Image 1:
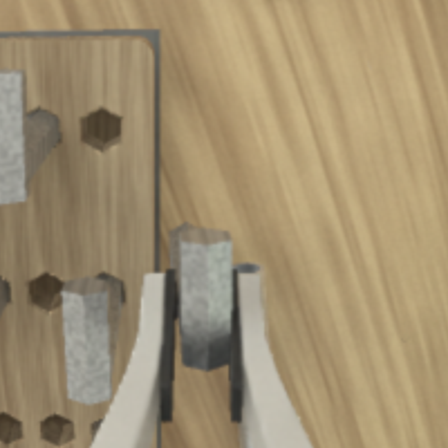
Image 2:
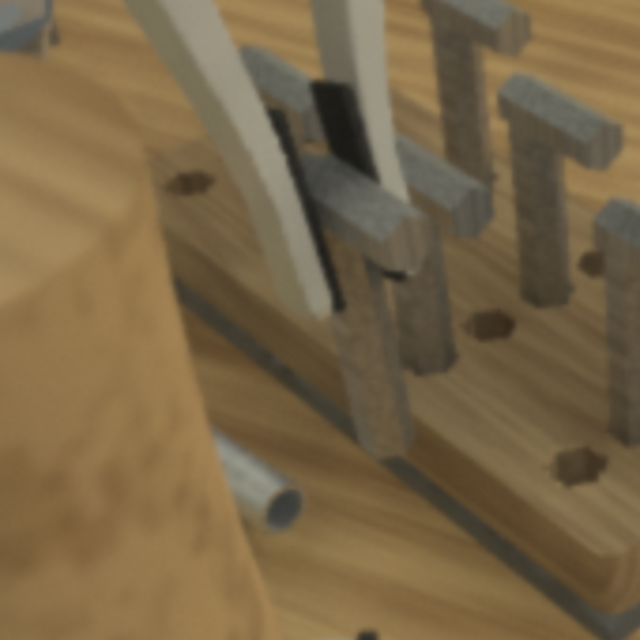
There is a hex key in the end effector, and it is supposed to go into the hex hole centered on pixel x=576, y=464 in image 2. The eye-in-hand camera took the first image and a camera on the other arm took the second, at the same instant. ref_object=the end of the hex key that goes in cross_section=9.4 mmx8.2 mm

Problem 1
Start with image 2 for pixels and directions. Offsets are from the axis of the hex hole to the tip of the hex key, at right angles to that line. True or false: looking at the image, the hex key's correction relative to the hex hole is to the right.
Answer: True
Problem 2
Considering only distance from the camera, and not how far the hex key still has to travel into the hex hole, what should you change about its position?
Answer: Move it closer to the camera
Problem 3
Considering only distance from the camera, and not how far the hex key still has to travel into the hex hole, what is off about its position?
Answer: It is too far from the camera
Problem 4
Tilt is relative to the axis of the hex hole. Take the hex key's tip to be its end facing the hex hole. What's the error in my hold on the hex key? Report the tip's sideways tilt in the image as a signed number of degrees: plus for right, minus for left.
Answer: 2°
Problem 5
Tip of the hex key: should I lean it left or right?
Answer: Left.
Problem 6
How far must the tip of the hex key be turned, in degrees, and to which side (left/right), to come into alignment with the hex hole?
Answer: 2 degrees, left
